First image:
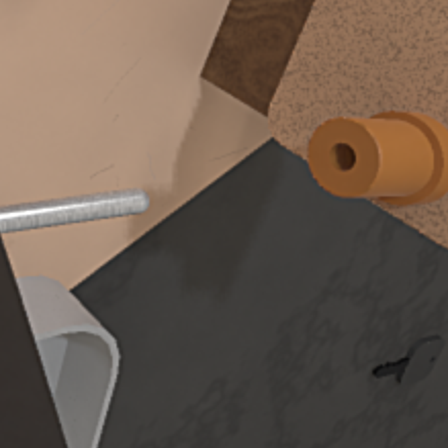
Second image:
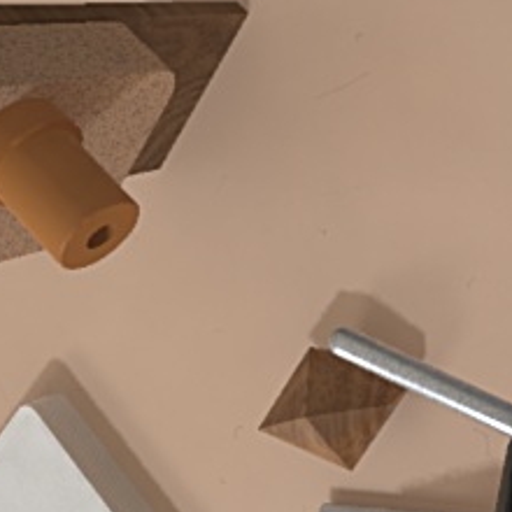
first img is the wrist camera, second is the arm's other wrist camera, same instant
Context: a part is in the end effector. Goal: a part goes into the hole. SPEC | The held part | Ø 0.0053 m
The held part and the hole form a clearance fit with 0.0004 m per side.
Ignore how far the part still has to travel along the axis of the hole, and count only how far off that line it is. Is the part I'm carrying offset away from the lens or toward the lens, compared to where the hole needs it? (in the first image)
It's offset away from the lens.
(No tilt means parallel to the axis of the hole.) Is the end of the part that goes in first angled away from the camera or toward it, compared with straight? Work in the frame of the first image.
toward
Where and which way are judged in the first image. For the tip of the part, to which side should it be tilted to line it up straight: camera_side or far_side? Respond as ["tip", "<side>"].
["tip", "far_side"]
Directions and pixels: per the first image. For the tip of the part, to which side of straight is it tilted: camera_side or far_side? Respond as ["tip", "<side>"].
["tip", "camera_side"]
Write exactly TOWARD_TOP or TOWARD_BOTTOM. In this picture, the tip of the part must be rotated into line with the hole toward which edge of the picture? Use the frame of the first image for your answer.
TOWARD_BOTTOM
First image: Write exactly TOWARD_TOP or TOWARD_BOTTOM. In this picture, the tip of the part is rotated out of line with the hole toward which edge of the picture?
TOWARD_TOP
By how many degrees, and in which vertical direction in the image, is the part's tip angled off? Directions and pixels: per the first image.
6° up
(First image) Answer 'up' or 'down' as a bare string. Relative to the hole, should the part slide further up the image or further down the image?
up
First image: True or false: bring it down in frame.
False
